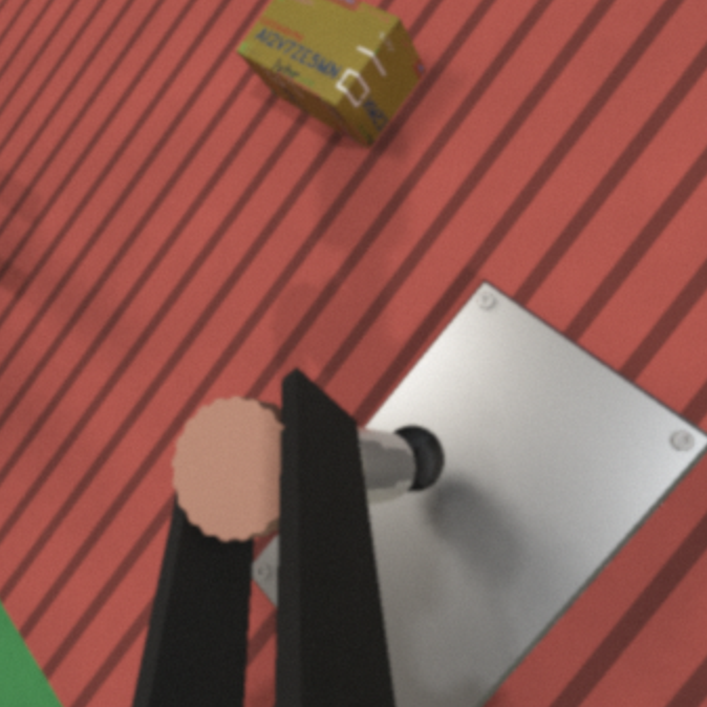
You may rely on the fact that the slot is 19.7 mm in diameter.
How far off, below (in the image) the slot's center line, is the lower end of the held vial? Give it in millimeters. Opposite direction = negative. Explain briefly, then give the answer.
Leading end at x=381, y=466, slot at x=411, y=458
Gap along the axis ≈ 25.8 mm
Pushed straight in, it lands at x=411, y=472
Its miss has a component of 13.6 px toward the bottom of the picture
Scale that way ≈ 3.44 px/mm
Offset = 13.6 / 3.44 = 4.0 mm
=> +4.0

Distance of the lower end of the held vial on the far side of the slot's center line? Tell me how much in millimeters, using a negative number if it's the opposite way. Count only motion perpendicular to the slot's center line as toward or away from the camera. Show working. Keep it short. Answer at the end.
Leading end at x=381, y=466, slot at x=411, y=458
Gap along the axis ≈ 25.8 mm
Pushed straight in, it lands at x=411, y=472
Its miss has a component of 2.1 px to the near side
Scale that way ≈ 3.3 px/mm
Offset = 2.1 / 3.3 = 0.6 mm
=> -0.6

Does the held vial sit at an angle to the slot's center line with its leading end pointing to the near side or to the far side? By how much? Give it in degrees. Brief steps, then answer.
If it were straight, the held vial would be seen about 20° from end-on
It's seen about 18° from end-on
Its rear end leans 20 - 18 = 2° to the near side, so its leading end points to the far side
=> Far side, 2°

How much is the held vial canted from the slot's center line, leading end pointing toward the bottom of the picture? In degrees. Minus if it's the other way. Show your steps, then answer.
Leading end at x=381, y=466
50 mm back along its center line: x=302, y=466
If it were straight, that would be at x=298, y=449
The difference has a component of 15.7 px toward the bottom of the picture
At about 5.1 px/mm, that's 15.7 / 5.1 = 3.1 mm
Its rear end leans asin(3.1 / 50) = 4° that way, so its leading end points toward the top of the picture
=> -4

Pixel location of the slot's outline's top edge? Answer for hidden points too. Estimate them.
x=418, y=425

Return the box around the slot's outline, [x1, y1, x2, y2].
[380, 424, 444, 492]

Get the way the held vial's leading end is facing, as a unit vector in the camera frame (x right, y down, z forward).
[0.43, 0.20, 0.88]

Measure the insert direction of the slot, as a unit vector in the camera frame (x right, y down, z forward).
[0.45, 0.26, 0.85]
